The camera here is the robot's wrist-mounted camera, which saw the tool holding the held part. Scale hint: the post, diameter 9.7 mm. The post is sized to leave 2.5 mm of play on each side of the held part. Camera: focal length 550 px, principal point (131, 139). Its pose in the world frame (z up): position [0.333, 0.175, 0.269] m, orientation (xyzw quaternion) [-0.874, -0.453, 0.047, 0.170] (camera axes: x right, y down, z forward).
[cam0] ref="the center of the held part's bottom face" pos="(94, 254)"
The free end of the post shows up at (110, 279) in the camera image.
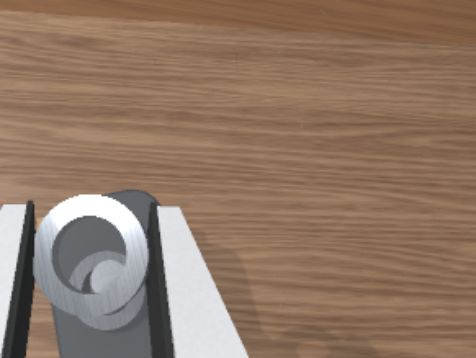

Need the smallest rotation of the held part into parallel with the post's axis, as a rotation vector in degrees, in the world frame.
[-16, 2, 0]
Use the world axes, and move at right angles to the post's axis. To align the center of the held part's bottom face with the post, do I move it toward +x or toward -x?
+x
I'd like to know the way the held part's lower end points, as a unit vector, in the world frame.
[0.03, 0.27, -0.96]
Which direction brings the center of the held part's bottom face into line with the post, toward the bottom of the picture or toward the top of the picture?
down
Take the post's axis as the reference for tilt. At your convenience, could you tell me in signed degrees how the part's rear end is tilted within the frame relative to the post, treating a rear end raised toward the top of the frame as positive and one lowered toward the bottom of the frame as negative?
-8°
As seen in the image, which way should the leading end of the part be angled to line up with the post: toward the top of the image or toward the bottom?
bottom
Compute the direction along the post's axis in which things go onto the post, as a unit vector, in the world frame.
[0.00, 0.00, -1.00]
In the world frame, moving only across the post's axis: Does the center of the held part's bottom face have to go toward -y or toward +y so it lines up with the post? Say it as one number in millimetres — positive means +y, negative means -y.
2.3
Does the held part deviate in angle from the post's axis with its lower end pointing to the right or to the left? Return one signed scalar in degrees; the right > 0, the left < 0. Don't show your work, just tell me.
14
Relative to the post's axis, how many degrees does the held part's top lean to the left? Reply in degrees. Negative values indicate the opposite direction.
14
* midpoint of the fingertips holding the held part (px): (91, 232)
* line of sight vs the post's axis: 6 degrees
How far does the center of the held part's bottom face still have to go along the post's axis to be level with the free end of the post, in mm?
Unclear from nearly end-on: probably 24 to 39 mm. A side view would settle it.
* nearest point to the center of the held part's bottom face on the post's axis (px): (115, 264)
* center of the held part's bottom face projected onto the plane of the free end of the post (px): (93, 272)
